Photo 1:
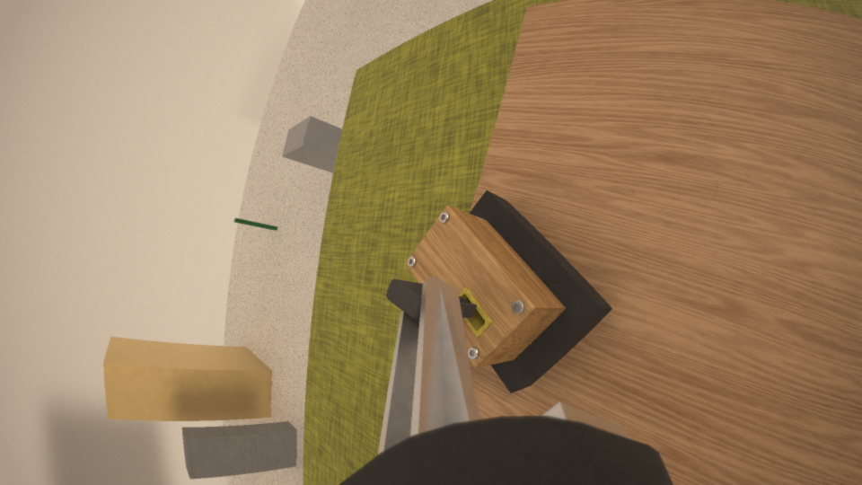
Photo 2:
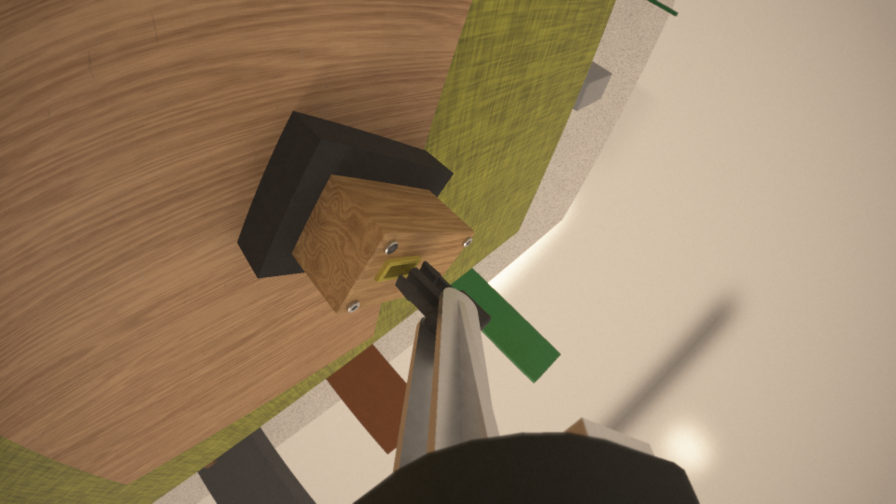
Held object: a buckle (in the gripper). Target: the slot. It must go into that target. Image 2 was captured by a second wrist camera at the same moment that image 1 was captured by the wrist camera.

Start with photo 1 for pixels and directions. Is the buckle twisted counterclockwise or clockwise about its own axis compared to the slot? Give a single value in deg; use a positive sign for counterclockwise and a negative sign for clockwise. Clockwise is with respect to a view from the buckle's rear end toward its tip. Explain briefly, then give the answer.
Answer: Across its tip, its midline runs from (459, 310) to (464, 298)
Matched to the slot, that would run from (458, 308) to (466, 299)
So it's rolled about 23° counterclockwise
Answer: 23
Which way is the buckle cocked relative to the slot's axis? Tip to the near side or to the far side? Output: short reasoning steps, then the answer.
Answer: If it were straight, the buckle would be seen about 38° from end-on
It's seen about 39° from end-on
Its rear end leans 39 - 38 = 1° to the far side, so its tip points to the near side
Answer: near side
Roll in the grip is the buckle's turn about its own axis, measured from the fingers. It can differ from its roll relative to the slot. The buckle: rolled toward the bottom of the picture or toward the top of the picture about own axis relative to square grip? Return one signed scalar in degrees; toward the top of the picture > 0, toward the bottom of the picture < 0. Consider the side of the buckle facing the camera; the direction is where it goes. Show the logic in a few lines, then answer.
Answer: Across its tip, its midline runs from (459, 310) to (464, 298)
Square in the fingers, that would run from (458, 308) to (466, 299)
So it's rolled about 23° toward the top of the picture
Answer: 23
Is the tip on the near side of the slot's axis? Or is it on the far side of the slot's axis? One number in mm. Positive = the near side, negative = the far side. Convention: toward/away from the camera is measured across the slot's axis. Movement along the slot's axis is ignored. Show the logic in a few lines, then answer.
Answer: Photo 1: tip at (462, 304), slot at (470, 312)
Photo 2: tip at (410, 272), slot at (400, 270)
Let g be the gap along the axis, d the offset away from photo 1's camera, and s the offset downward in photo 1
s ≈ -3.7 mm
In photo 1 it looks 4.1 mm out along the axis: 0.59 g + 0.81 d + 0.01 s = 4.1
In photo 2 it looks 3.7 mm out along the axis: 0.92 g + 0.09 d - 0.37 s = 3.7
Solving: g = 2.2 mm, d = 3.5 mm
Answer: -3.5
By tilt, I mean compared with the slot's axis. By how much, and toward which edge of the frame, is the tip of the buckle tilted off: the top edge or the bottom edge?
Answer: 2° toward the bottom edge
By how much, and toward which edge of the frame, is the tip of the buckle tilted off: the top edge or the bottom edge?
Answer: 2° toward the bottom edge
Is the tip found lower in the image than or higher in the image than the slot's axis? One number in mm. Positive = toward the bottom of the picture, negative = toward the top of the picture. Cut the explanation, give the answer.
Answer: -3.7
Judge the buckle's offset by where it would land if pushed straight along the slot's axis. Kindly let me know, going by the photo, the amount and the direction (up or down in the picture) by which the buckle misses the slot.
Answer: Up, 3.7 mm
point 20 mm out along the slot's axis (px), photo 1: (443, 311)
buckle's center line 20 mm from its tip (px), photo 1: (434, 301)
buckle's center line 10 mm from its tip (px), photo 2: (425, 288)
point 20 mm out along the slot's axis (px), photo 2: (431, 303)
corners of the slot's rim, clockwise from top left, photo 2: (391, 266), (417, 262), (409, 274), (382, 279)
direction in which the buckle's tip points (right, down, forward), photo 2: [-0.69, -0.66, 0.29]
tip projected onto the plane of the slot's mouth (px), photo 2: (407, 269)
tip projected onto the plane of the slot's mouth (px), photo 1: (465, 304)
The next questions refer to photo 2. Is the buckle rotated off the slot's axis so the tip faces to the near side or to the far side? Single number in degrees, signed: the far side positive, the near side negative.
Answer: -2
